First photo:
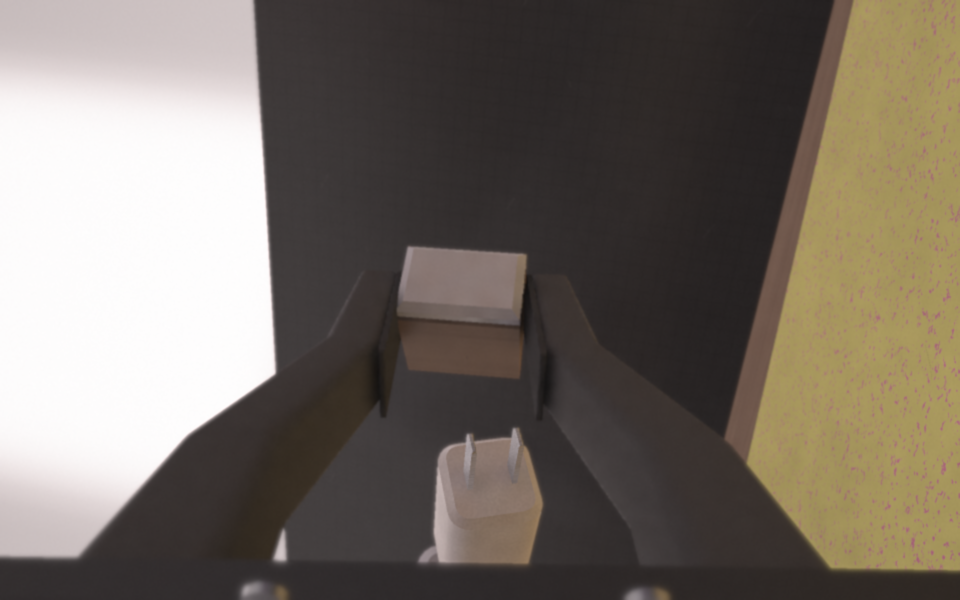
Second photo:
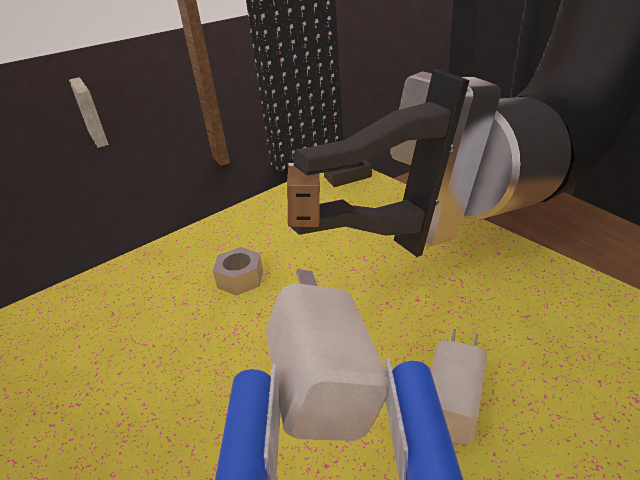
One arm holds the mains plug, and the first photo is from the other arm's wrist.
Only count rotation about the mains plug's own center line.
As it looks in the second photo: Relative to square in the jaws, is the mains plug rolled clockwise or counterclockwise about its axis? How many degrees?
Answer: Clockwise, 21 degrees
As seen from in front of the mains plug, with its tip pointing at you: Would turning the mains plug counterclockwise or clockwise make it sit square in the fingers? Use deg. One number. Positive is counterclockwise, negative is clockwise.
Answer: -21
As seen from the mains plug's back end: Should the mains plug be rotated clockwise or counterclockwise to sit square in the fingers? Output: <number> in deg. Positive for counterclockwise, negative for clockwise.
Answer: 21
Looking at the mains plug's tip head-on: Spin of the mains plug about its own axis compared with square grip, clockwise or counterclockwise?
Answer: Counterclockwise
